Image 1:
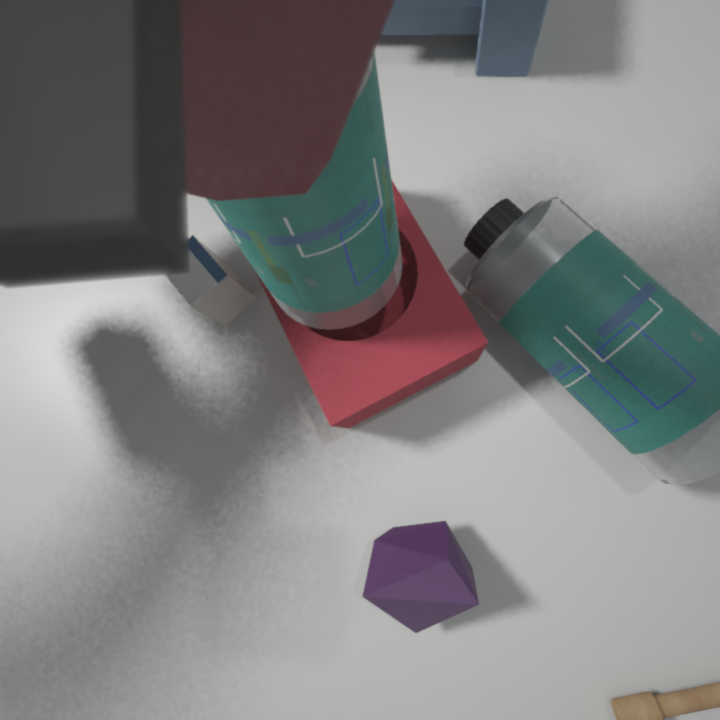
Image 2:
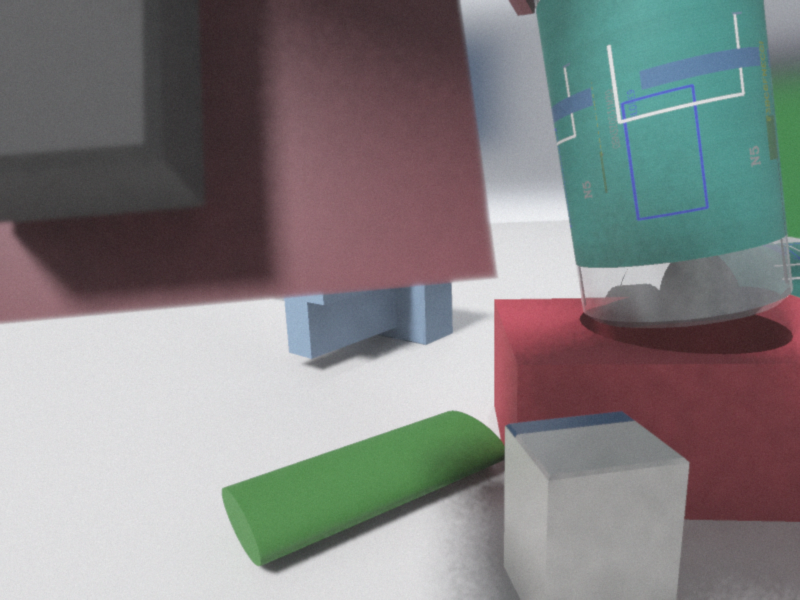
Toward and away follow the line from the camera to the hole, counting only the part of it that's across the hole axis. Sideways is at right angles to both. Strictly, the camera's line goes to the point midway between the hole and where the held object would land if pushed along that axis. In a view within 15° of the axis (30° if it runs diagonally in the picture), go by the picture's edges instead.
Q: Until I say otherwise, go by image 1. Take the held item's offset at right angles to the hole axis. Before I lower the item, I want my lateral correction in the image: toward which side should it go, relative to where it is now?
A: The right.
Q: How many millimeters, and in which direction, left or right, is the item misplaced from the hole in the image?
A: 4 mm, left
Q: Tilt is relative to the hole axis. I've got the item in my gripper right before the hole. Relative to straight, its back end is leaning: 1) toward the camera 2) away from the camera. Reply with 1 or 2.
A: 2
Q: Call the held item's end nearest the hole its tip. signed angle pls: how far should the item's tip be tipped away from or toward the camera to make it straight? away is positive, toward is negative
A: +9.8°
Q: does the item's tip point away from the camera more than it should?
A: no
